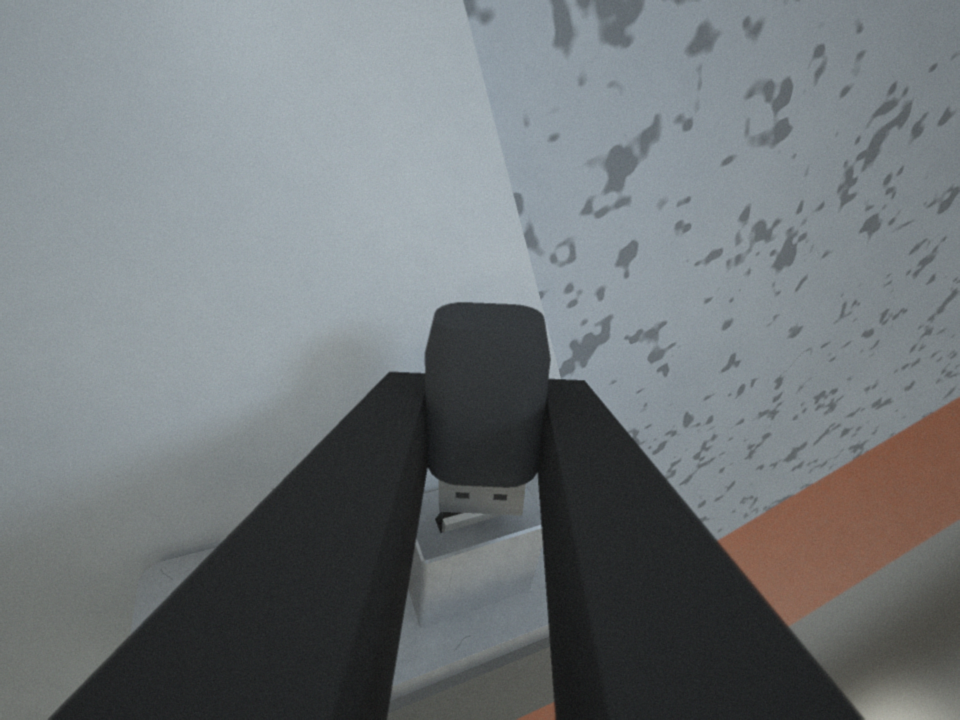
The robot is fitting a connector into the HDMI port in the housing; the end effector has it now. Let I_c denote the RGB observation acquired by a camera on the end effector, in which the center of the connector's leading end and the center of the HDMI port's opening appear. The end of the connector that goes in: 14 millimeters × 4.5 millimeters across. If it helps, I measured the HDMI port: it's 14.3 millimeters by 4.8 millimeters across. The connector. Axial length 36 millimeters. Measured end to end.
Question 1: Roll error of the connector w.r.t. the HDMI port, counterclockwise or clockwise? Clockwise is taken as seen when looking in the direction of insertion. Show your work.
Across its leading end, its midline runs from x=440, y=502 to x=521, y=506
Matched to the HDMI port, that would run from x=442, y=515 to x=517, y=493
So it's rolled about 25° clockwise
So: Clockwise
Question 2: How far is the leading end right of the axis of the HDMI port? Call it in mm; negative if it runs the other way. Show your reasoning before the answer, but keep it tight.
Leading end at x=481, y=504, HDMI port at x=474, y=510
Gap along the axis ≈ 1.9 mm
Pushed straight in, it lands at x=480, y=511
Its miss has a component of 5.2 px right
Scale that way ≈ 5.75 px/mm
Offset = 5.2 / 5.75 = 0.9 mm
So: +0.9
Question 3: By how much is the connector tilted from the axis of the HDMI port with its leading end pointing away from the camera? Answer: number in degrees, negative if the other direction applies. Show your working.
Leading end at x=481, y=504
30 mm back along its center line: x=487, y=352
If it were straight, that would be at x=500, y=363
The difference has a component of 10.5 px away from the camera
At about 4.12 px/mm, that's 10.5 / 4.12 = 2.5 mm
Its rear end leans asin(2.5 / 30) = 5° that way, so its leading end points towards the camera
So: -5
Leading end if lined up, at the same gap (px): x=475, y=503
